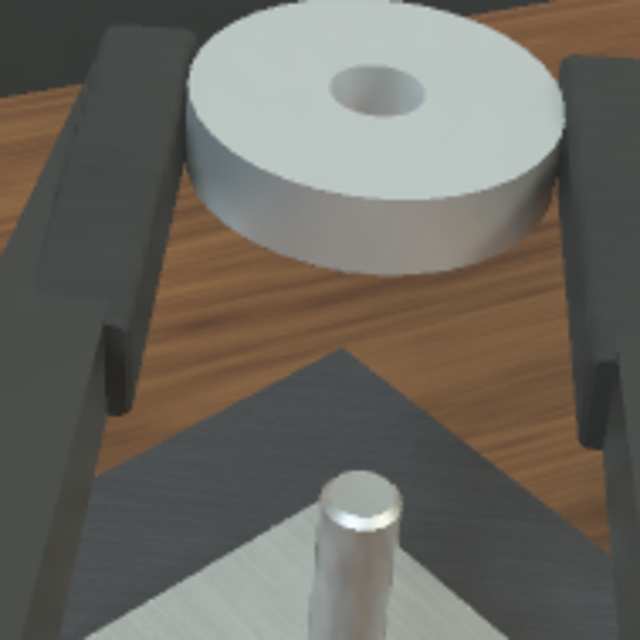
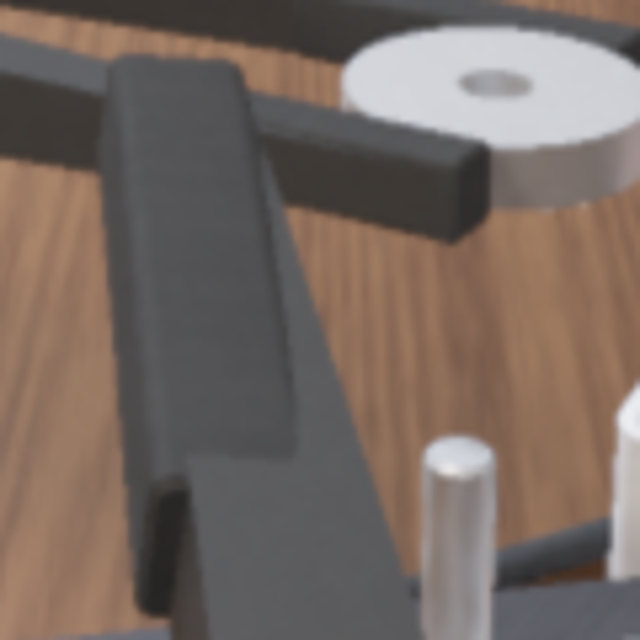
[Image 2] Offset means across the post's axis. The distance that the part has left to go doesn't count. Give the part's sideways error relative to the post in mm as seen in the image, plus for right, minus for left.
+2.2 mm
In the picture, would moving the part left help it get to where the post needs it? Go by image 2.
Yes
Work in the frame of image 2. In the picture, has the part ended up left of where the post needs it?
No
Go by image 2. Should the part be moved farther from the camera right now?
No
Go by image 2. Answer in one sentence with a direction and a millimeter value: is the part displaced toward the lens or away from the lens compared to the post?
It is displaced 1.8 mm away from the lens.
